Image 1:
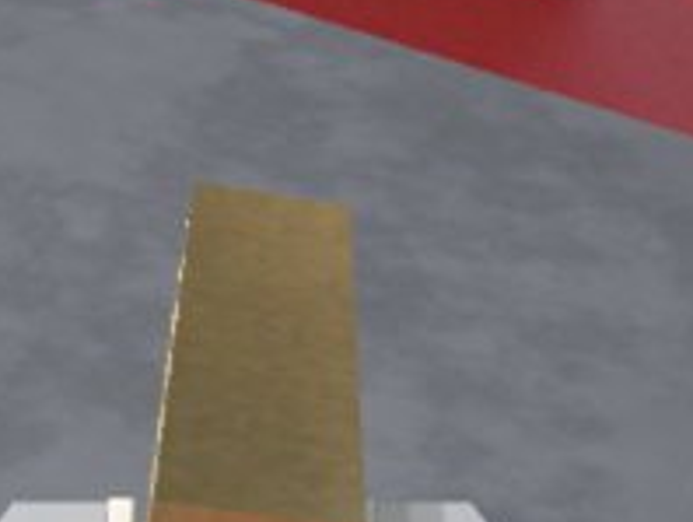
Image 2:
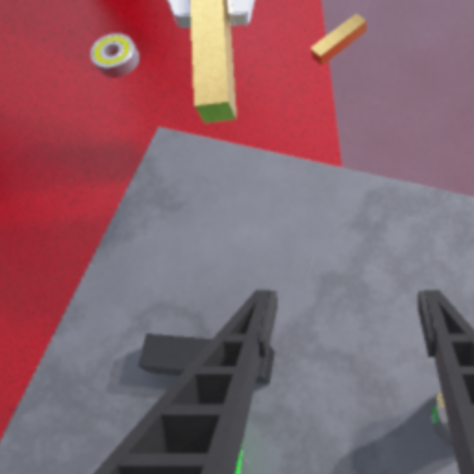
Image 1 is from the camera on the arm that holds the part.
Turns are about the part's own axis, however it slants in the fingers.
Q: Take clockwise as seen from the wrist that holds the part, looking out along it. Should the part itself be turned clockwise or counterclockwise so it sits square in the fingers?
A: Counterclockwise
